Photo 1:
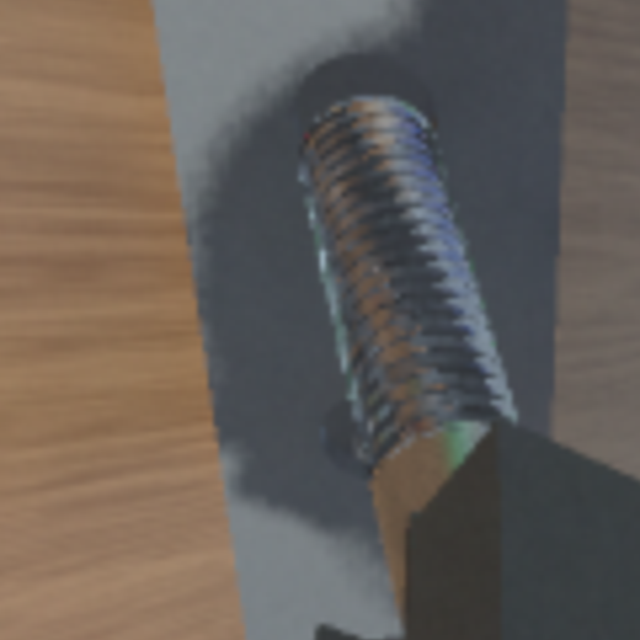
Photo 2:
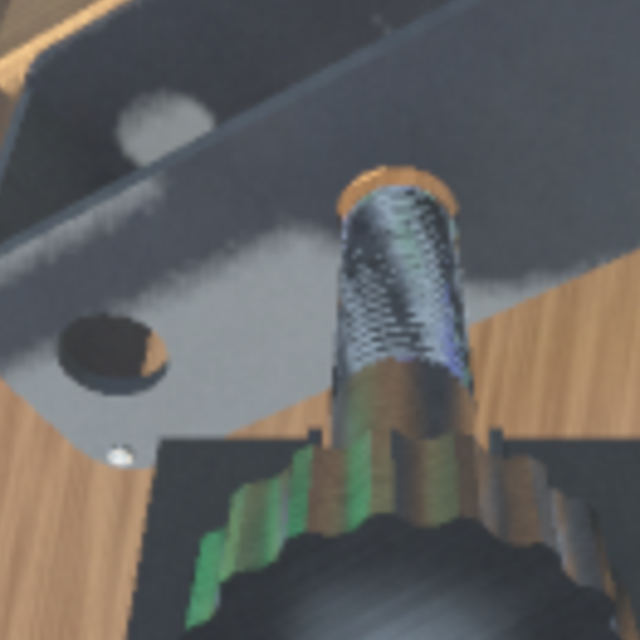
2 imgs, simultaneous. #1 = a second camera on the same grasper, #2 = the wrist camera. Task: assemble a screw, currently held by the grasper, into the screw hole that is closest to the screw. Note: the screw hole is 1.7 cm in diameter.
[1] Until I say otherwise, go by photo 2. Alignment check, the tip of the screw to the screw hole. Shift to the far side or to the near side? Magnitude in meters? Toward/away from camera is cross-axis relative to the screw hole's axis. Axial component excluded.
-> 0.001 m to the far side
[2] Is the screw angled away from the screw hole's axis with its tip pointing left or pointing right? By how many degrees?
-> 0°
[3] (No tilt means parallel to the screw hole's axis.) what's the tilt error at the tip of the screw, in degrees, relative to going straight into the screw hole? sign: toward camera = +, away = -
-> -15°
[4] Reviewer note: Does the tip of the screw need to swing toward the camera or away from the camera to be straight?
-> The tip needs to swing 15° toward the camera.
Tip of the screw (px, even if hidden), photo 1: [365, 146]
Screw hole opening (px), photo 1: [364, 117]
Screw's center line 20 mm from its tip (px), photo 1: [396, 266]
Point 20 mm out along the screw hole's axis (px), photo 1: [354, 216]
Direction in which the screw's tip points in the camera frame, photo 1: [-0.21, -0.75, 0.63]
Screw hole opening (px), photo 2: [397, 217]
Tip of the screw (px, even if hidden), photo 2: [399, 235]
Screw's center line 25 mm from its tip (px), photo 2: [401, 318]
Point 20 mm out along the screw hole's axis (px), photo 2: [396, 311]
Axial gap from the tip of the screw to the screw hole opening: 0.005 m
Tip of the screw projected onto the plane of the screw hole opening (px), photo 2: [399, 213]
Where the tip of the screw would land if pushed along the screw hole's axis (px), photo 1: [368, 122]
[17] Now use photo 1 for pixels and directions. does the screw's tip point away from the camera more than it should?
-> no
